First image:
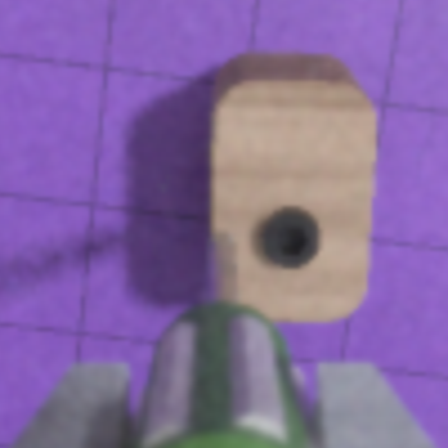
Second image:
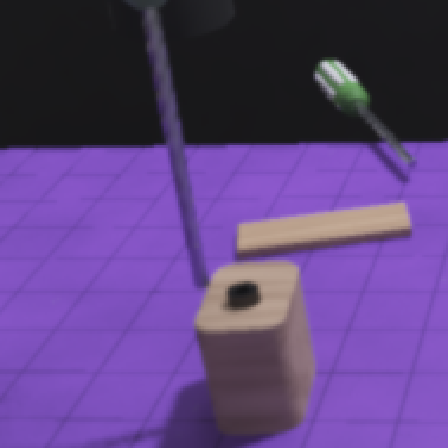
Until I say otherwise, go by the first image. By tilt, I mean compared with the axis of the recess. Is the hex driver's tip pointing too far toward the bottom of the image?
Yes

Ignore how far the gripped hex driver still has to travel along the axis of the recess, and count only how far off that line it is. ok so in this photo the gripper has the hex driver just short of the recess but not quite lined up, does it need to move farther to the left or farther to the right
farther to the right
